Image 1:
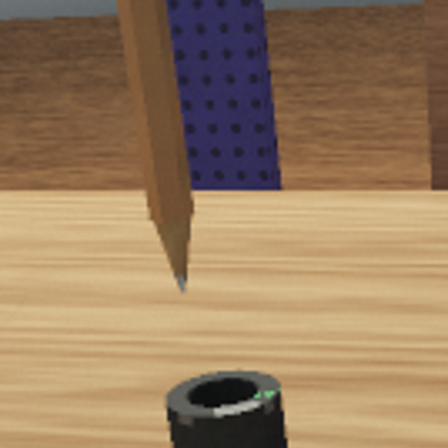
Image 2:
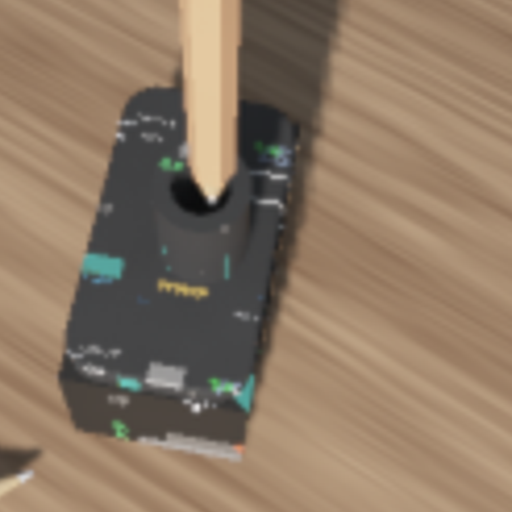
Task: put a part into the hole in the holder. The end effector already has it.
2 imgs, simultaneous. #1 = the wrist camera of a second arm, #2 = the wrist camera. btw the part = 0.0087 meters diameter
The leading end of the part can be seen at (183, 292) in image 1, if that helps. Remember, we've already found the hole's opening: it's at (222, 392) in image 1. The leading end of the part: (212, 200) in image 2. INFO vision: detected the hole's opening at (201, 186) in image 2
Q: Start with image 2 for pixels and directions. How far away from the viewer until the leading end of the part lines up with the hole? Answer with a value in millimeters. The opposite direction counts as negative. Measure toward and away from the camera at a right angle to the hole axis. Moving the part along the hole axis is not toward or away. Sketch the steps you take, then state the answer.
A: Image 2: leading end at (212, 200), hole at (201, 186)
Image 1: leading end at (183, 292), hole at (222, 392)
Let g be the gap along the axis, d the offset away from image 2's camera, and s the offset to the right in image 2
s ≈ 2.3 mm
In image 2 it looks -2.9 mm out along the axis: 0.43 g + 0.9 d - 0.01 s = -2.9
In image 1 it looks 20.3 mm out along the axis: 0.93 g - 0.36 d - 0.09 s = 20.3
Solving: g = 17.6 mm, d = -11.6 mm
Final answer: +11.6
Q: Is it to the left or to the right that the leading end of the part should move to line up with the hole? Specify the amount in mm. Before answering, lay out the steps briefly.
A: Leading end at (212, 200), hole at (201, 186)
Gap along the axis ≈ 17.6 mm
Pushed straight in, it lands at (212, 233)
Its miss has a component of 10.5 px to the right
Scale that way ≈ 4.5 px/mm
Offset = 10.5 / 4.5 = 2.3 mm
Final answer: 2.3 mm left
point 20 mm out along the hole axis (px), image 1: (209, 294)
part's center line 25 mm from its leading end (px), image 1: (164, 164)
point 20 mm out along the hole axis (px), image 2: (200, 144)
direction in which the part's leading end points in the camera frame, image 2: [-0.03, 0.39, 0.92]
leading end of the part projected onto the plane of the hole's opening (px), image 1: (195, 375)
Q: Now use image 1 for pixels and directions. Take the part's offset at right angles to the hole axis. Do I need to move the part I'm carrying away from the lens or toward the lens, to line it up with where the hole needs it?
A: I need to move it toward the lens.
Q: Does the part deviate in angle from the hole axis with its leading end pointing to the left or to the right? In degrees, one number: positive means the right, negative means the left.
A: 0
